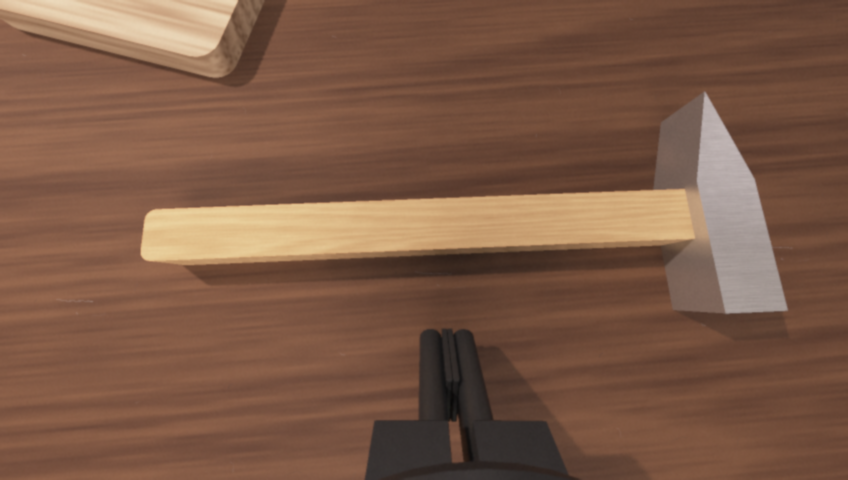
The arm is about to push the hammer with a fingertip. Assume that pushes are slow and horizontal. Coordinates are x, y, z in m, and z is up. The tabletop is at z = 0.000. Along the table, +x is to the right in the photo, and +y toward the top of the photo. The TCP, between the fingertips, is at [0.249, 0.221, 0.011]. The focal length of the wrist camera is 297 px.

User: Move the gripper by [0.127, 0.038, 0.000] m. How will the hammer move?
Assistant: It slides, and turns counterclockwise by about 30° (seen from above).
